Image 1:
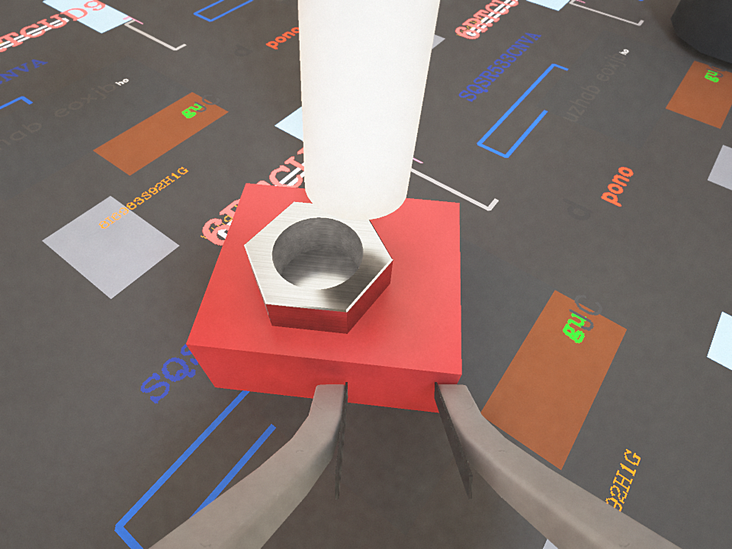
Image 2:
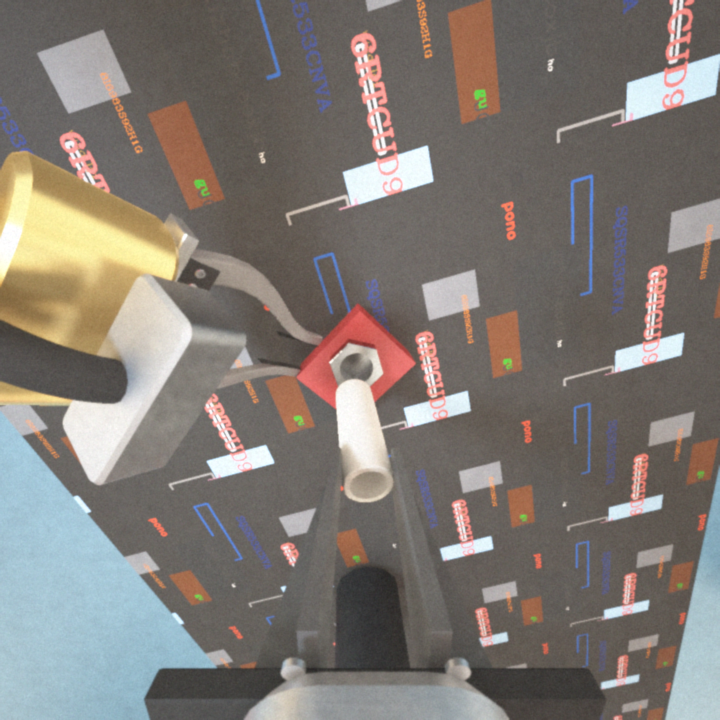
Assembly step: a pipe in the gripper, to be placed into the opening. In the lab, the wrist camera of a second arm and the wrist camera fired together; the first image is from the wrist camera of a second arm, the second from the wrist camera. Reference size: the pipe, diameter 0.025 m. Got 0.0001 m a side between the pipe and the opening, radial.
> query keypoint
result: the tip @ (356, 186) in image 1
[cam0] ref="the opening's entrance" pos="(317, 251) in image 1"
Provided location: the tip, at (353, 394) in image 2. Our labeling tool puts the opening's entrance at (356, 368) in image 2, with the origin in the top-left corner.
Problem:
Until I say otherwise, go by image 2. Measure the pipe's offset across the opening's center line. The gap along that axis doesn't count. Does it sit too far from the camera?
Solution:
Yes.
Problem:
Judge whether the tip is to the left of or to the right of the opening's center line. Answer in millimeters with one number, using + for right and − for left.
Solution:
-3.9
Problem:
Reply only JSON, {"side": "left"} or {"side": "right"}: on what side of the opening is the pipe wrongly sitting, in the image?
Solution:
{"side": "left"}
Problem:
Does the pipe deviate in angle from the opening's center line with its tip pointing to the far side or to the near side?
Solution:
Near side
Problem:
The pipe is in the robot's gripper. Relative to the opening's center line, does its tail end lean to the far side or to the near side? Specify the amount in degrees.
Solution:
Far side, 6.6°
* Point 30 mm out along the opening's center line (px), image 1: (309, 168)
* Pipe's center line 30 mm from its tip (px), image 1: (364, 62)
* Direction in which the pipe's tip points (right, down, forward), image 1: [-0.07, 0.67, 0.74]
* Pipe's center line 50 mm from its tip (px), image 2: (362, 444)
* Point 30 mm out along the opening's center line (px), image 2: (358, 386)
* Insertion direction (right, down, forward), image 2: [-0.05, -0.36, 0.93]
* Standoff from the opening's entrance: 20.8 mm
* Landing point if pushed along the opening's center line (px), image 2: (352, 381)
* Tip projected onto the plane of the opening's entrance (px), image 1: (356, 240)
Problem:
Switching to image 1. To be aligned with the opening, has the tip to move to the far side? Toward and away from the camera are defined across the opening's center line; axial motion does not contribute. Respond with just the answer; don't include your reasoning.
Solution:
No
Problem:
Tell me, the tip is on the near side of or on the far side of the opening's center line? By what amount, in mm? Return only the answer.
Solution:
Far side, 3.4 mm
